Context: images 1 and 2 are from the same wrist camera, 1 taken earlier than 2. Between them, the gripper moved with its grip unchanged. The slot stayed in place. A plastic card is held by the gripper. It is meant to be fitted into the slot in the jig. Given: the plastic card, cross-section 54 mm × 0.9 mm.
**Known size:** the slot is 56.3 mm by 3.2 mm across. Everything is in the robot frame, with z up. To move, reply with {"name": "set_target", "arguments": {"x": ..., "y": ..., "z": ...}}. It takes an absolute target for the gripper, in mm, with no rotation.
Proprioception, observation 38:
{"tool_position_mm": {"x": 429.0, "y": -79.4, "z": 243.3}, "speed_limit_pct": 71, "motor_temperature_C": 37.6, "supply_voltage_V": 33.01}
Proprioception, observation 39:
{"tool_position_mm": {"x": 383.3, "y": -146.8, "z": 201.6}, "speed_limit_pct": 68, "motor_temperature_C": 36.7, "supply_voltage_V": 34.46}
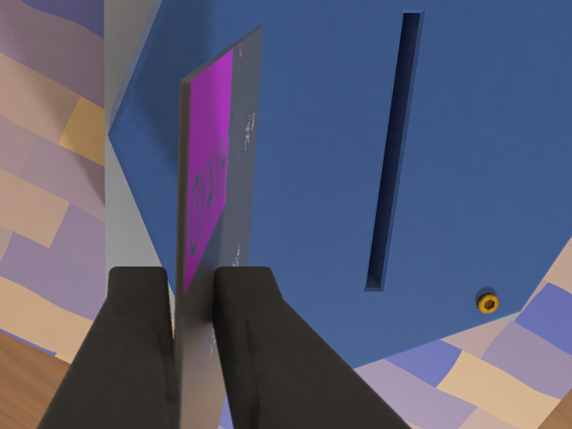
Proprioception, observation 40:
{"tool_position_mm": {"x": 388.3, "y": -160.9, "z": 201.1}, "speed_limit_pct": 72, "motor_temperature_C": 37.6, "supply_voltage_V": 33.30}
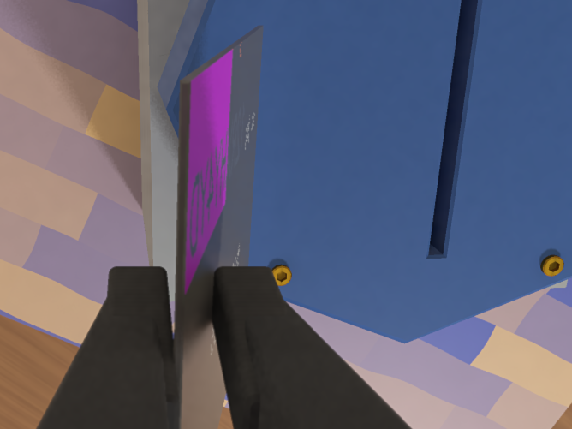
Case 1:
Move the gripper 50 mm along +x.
{"name": "set_target", "arguments": {"x": 438.3, "y": -160.9, "z": 201.1}}
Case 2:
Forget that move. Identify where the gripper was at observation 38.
{"x": 429.0, "y": -79.4, "z": 243.3}
